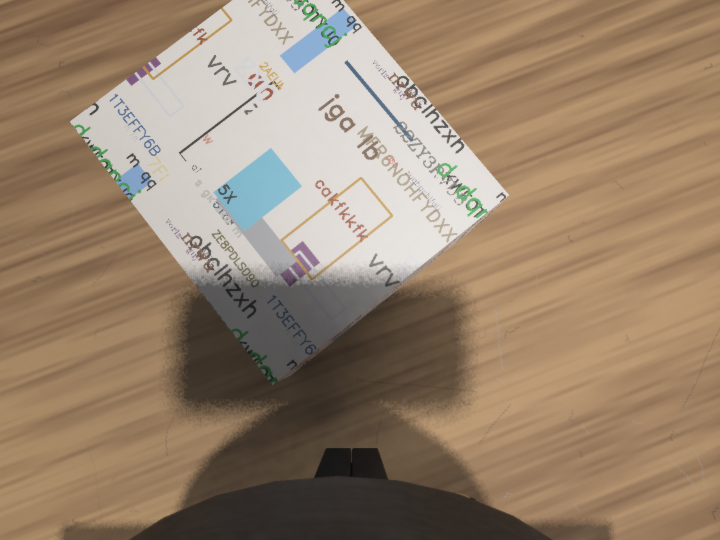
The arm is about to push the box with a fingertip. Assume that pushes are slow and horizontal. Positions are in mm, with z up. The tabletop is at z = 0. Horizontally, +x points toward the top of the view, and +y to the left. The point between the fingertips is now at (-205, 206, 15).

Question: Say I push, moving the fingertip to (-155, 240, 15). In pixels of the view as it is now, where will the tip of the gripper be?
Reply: (205, 244)

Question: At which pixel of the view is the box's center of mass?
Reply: (295, 176)

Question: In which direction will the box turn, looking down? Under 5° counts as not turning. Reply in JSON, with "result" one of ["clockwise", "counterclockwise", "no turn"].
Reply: {"result": "clockwise"}

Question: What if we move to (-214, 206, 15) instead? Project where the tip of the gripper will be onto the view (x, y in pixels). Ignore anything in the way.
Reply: (351, 510)
